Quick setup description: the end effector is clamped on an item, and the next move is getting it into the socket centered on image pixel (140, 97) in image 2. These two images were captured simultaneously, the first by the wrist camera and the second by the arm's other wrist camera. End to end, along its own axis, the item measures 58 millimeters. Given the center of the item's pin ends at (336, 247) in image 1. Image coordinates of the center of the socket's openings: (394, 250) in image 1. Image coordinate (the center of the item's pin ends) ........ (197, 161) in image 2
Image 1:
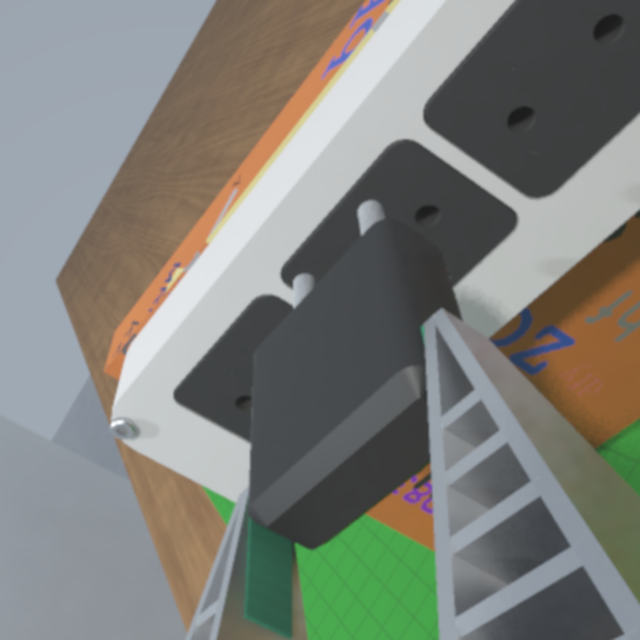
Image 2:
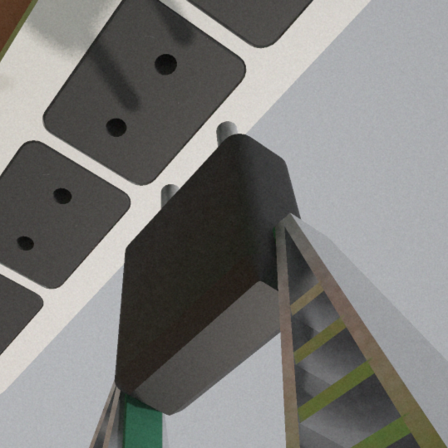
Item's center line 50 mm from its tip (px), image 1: (356, 437)
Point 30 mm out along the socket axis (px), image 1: (412, 339)
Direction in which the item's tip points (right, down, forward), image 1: [0.10, -0.62, 0.78]
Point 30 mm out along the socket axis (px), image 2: (136, 165)
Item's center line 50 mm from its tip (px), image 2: (208, 318)
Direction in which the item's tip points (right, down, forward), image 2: [0.12, -0.60, 0.79]
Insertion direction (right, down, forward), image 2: [0.11, -0.61, 0.79]
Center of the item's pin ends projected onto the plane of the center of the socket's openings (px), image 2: (195, 131)
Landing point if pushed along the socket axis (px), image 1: (333, 211)
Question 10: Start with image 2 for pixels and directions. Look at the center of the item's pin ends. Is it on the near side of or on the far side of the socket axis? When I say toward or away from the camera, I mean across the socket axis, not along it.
Far side
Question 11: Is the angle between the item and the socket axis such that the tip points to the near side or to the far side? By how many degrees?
Far side, 0.7 deg
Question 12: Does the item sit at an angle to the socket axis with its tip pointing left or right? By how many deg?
Right, 0.6 deg
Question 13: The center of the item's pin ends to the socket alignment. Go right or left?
Left
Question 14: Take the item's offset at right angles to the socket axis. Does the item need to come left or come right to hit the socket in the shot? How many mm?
Left, 12.3 mm
